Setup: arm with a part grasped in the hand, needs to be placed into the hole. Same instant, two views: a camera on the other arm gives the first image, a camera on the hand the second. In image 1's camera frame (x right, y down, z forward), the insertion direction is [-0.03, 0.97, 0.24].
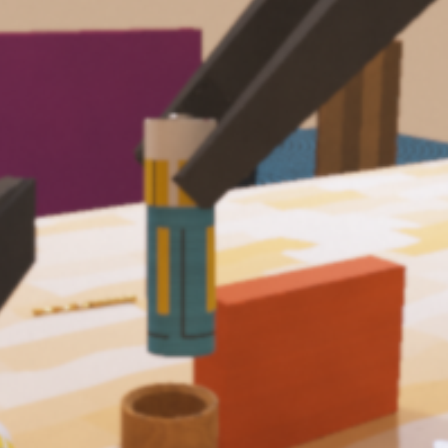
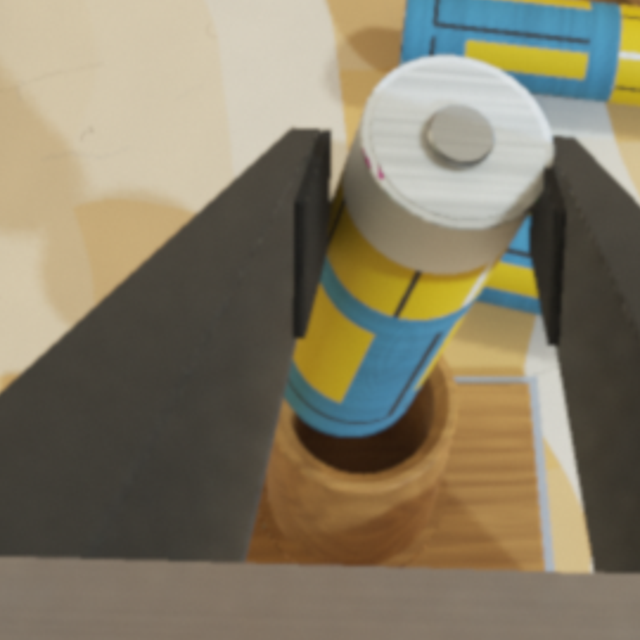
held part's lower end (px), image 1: (180, 351)
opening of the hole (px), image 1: (169, 400)
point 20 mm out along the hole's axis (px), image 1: (169, 338)
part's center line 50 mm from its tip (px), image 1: (180, 186)
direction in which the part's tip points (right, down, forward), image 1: [-0.01, 0.99, 0.10]
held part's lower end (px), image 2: (347, 368)
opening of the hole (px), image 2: (362, 399)
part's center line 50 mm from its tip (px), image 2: (419, 220)
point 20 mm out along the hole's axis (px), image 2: (369, 345)
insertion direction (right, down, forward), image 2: [-0.10, 0.51, 0.85]
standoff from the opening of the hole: 16.6 mm
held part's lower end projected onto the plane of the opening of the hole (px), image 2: (342, 411)
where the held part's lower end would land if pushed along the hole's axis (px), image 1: (180, 402)
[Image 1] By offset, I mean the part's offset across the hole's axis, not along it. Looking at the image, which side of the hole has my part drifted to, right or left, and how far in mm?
Right, 3.3 mm
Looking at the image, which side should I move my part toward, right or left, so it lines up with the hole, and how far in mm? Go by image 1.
Left, 3.3 mm
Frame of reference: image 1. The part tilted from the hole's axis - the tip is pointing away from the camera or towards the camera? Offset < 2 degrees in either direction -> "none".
towards
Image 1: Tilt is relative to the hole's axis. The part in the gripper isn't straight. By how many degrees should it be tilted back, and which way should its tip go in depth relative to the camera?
8°, tip away from the camera
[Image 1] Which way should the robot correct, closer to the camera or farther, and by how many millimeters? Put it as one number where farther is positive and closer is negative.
+1.7 mm
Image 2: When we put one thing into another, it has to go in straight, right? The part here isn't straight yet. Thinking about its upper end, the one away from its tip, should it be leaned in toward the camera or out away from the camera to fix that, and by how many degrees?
Out away from the camera, 3 degrees.
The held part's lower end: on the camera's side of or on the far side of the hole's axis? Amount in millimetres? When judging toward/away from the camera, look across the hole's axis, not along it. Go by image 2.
camera's side, 2.4 mm
